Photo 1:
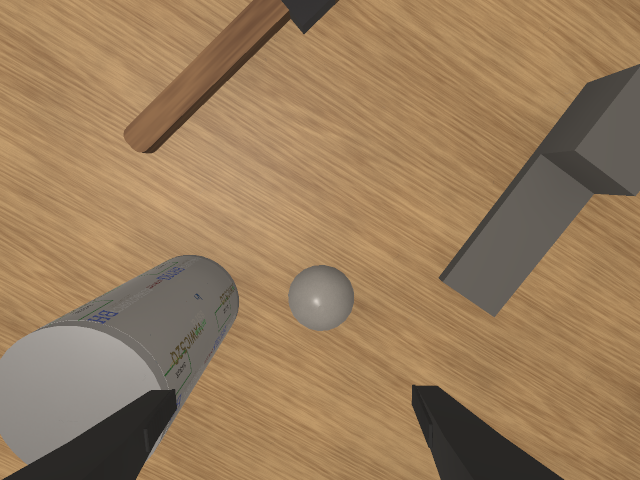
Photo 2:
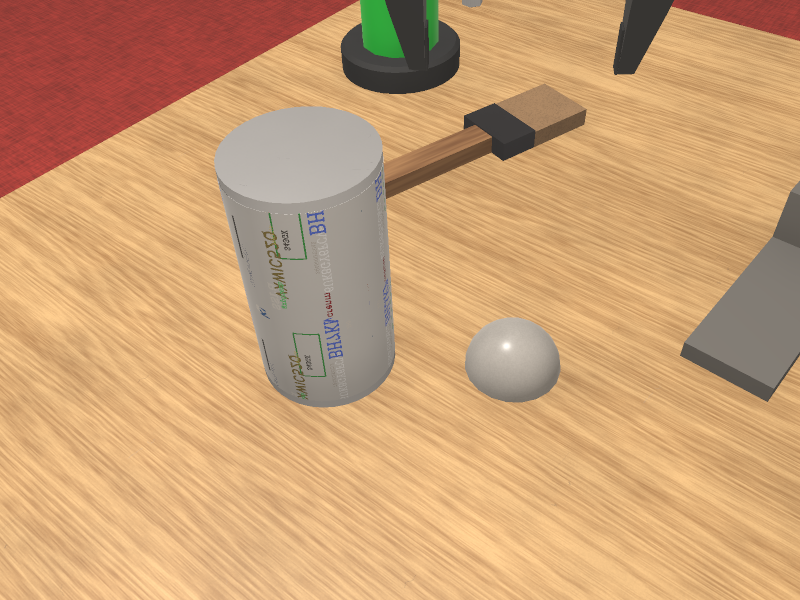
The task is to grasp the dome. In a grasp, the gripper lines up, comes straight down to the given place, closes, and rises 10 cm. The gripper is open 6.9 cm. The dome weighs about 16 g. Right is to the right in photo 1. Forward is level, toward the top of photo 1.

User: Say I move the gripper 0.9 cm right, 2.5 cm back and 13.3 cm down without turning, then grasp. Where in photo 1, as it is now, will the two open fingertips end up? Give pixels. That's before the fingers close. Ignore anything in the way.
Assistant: (272, 312) and (375, 310)

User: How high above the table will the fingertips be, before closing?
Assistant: 1.5 cm

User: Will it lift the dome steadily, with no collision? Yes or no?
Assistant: No

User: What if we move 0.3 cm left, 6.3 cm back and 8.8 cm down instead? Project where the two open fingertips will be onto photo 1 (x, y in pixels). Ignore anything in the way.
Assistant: (240, 406) and (363, 404)

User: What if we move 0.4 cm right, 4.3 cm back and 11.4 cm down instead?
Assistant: (259, 351) and (370, 349)
